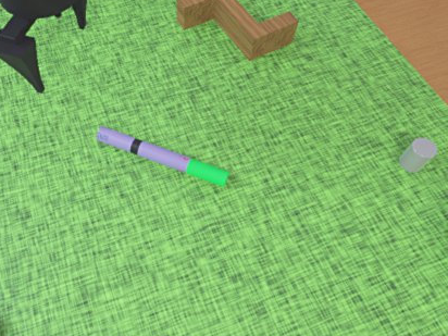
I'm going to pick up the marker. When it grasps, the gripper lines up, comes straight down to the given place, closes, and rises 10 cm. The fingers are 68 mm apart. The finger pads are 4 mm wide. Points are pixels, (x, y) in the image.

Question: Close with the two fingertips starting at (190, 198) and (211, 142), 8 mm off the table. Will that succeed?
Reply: Yes.
